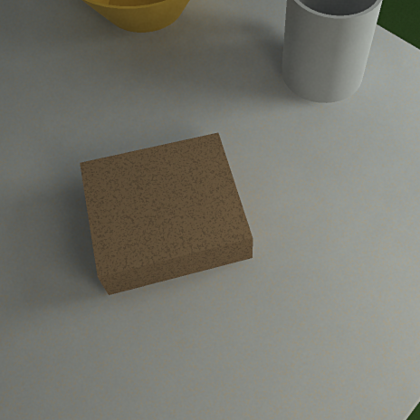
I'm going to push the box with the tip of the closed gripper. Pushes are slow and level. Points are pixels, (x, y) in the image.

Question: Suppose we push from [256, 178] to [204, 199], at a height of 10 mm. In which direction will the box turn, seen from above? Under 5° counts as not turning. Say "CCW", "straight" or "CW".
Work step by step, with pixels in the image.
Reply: In the image, it goes mostly left.
The center of mass is at [166, 210]. Projected to the push's height, it's at [167, 214].
The push's line passes through the center of mass.
Pushing left, through the center of mass, slides it with almost no turn.
Answer: straight
